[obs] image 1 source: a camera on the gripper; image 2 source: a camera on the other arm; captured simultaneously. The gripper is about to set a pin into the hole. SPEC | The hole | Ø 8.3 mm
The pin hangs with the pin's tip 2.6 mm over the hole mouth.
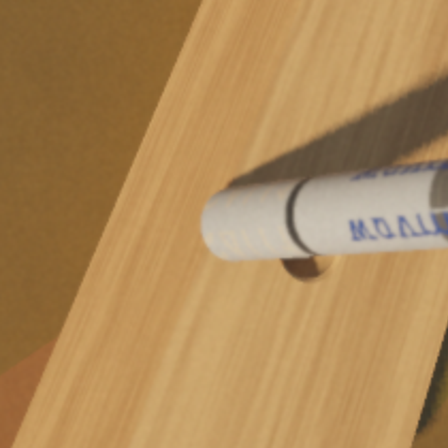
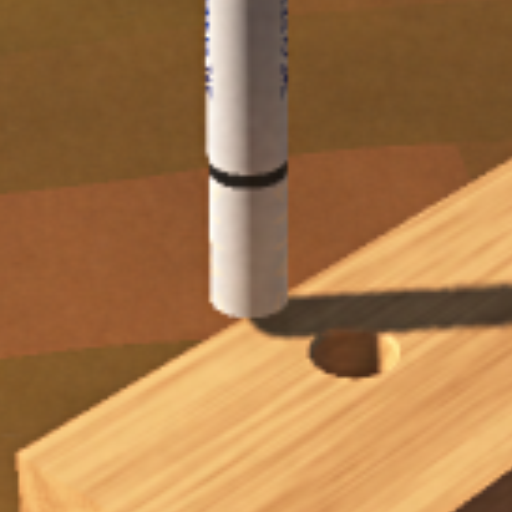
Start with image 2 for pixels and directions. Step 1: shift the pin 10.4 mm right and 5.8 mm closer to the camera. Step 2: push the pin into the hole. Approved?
Yes. It's already straight, so go ahead.
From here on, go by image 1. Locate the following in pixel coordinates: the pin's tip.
(233, 224)
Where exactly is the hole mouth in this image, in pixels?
(311, 242)
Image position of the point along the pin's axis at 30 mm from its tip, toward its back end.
(424, 205)
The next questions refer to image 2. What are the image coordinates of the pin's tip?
(249, 297)
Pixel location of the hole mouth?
(354, 351)
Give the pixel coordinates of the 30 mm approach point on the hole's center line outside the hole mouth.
(357, 84)
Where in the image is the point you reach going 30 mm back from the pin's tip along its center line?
(246, 26)
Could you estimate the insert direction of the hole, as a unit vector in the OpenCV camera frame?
[-0.01, 0.86, 0.50]
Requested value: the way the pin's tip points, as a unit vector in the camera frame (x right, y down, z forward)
[-0.01, 0.88, 0.48]
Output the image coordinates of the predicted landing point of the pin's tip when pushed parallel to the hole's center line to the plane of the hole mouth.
(250, 319)
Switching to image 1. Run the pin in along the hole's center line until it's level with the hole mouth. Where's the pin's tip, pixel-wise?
(220, 224)
